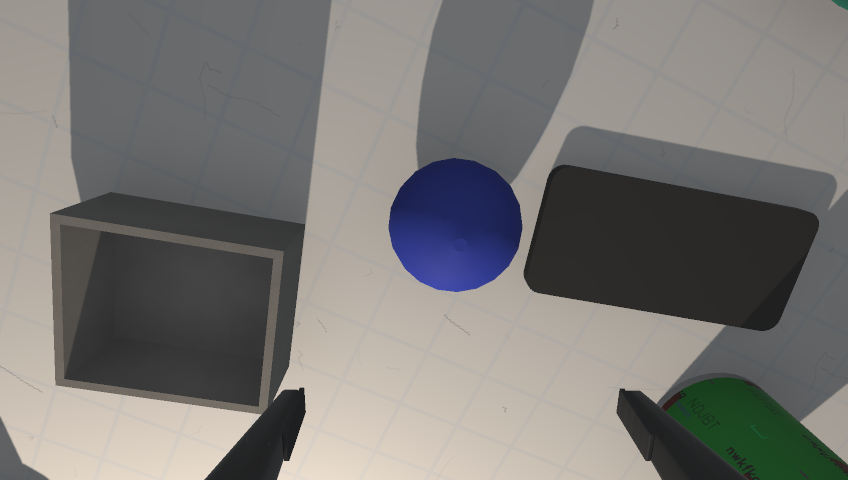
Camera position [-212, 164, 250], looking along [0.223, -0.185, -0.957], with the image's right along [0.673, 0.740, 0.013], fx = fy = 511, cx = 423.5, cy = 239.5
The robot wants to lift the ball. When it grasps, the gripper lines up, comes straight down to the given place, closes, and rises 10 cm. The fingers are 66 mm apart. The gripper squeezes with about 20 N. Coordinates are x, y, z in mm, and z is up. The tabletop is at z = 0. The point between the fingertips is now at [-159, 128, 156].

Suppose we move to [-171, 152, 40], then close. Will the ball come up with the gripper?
No

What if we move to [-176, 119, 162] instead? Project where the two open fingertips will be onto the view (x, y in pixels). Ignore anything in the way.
[201, 389] and [539, 390]

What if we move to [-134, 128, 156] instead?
[386, 471] and [683, 471]

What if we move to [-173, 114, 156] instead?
[209, 391] and [522, 392]
